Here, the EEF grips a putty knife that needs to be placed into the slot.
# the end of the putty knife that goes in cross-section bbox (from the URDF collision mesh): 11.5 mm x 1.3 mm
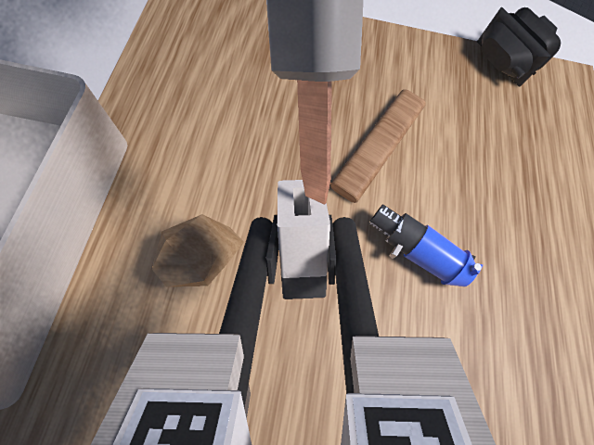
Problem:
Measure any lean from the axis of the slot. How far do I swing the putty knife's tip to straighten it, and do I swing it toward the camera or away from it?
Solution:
10°, away from the camera
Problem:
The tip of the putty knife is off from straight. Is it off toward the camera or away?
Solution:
toward
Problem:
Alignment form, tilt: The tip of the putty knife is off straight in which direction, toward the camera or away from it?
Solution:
The tip is off straight by 10° toward the camera.
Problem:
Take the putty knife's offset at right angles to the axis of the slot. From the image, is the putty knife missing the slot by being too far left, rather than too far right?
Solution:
No
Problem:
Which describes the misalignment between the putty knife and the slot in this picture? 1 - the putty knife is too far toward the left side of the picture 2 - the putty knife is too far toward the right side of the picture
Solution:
2
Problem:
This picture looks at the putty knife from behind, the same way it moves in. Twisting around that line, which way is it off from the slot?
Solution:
Counterclockwise.
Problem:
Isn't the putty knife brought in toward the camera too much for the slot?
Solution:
Yes
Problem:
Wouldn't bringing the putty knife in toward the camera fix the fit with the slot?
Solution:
No
